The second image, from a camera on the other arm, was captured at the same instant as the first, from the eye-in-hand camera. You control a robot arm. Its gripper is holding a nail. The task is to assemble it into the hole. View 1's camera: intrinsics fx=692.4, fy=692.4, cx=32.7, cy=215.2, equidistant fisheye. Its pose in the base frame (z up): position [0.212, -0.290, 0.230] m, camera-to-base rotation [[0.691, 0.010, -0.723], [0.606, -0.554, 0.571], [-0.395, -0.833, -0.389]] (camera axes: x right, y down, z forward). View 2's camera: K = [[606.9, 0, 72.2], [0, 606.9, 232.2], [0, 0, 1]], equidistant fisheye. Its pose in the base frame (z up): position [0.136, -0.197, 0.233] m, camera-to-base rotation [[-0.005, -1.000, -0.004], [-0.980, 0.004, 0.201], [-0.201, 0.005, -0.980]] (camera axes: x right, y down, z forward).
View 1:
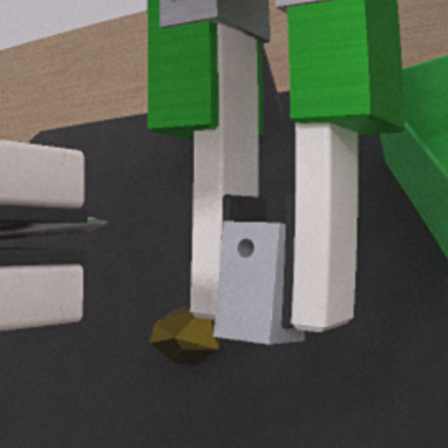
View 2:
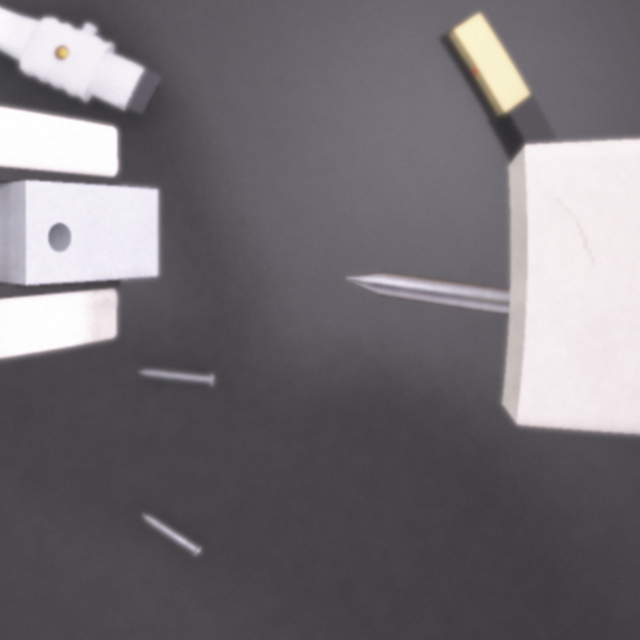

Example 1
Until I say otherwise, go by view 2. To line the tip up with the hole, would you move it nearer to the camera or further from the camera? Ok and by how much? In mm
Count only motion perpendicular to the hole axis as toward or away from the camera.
1.0 mm further
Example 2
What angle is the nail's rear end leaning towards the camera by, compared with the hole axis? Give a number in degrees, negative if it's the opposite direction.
-10
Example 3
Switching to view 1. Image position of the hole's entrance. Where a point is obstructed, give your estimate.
[245, 248]
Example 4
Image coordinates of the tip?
[106, 222]
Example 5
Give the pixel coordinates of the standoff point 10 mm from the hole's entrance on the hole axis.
[224, 244]
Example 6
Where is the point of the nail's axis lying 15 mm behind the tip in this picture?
[41, 228]
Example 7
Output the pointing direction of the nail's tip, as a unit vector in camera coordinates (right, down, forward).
[0.79, -0.06, 0.61]
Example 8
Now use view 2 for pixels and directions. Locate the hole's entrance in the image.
[59, 237]
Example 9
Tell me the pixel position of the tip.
[346, 278]
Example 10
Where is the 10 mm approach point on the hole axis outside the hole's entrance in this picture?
[104, 237]
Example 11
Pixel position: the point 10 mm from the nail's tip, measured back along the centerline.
[448, 293]
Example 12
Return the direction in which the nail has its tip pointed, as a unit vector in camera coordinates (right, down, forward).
[-0.74, -0.10, 0.66]
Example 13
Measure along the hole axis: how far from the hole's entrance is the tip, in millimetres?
45.7 mm
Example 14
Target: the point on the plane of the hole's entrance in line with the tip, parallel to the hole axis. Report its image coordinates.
[53, 262]
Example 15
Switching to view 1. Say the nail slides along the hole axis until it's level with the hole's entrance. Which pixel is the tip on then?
[232, 242]
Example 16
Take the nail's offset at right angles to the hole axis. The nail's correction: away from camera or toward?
Toward the camera.
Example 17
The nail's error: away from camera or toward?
Away from the camera.
